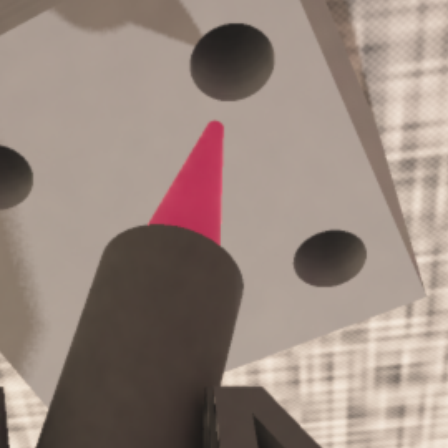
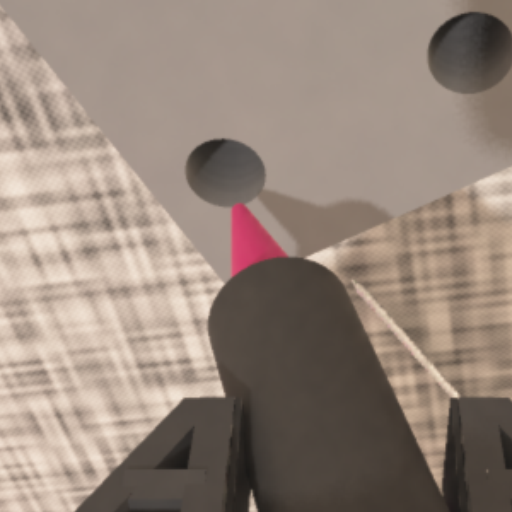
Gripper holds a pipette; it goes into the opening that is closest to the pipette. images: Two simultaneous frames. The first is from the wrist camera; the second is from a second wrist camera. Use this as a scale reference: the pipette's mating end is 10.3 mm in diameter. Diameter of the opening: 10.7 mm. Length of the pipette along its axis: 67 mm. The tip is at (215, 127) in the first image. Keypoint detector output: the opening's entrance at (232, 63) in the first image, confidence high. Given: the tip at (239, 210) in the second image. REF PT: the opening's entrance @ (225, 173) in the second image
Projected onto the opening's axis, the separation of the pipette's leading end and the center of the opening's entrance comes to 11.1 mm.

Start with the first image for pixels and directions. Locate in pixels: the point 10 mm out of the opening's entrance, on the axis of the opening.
(238, 106)
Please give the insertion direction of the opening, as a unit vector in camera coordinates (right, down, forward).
[0.00, -0.75, 0.66]
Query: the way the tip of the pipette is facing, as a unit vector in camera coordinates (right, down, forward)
[0.24, -0.81, 0.54]
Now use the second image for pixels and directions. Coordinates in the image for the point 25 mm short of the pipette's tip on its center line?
(279, 319)
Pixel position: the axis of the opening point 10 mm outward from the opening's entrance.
(220, 219)
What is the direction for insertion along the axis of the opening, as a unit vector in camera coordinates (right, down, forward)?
[0.00, -0.75, 0.66]
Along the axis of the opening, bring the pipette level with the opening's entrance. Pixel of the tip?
(244, 159)
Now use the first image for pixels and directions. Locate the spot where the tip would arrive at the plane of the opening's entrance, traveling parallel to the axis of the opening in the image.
(209, 79)
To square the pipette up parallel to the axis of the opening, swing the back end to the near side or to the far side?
near side
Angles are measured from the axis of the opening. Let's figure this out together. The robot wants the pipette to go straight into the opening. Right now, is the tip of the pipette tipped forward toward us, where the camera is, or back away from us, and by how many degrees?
Forward toward us, 5 degrees.
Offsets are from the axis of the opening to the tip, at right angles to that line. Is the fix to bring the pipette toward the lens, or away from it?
Toward the lens, 1.6 mm.
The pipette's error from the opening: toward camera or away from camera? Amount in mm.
Away from camera, 1.6 mm.
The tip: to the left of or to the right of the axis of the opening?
left
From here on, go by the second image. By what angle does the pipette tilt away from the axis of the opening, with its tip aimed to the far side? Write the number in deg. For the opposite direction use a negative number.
10
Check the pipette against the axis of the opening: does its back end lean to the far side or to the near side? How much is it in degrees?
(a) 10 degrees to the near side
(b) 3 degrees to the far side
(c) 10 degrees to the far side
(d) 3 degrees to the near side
a
